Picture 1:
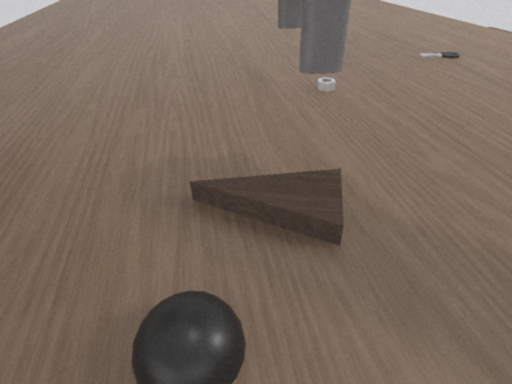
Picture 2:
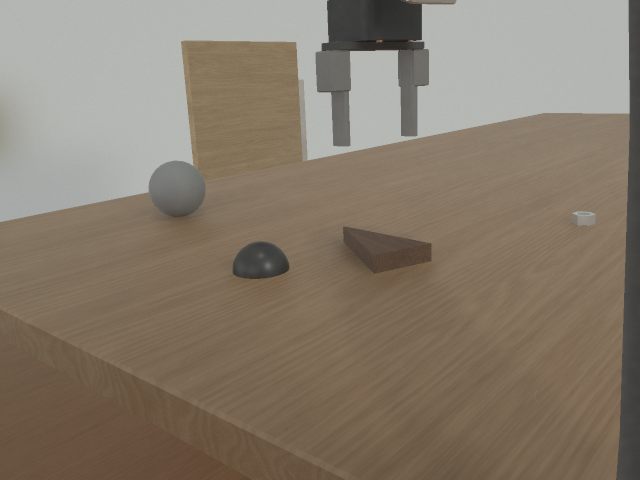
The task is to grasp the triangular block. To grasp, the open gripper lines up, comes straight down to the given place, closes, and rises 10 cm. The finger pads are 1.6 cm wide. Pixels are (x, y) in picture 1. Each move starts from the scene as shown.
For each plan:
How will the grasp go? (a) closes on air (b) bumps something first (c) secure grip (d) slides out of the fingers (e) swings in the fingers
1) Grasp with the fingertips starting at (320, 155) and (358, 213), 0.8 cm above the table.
d
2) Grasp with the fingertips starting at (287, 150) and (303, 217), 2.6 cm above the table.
a
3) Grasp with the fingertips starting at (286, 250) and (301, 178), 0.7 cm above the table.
c
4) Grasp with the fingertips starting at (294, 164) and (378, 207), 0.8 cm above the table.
d
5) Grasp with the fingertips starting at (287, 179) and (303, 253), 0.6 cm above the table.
c
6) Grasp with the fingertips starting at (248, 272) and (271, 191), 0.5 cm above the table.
b
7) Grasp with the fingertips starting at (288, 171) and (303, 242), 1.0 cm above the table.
c
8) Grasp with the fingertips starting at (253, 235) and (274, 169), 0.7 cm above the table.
c
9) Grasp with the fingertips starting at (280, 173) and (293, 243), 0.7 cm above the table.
c
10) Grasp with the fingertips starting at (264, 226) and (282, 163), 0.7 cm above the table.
c
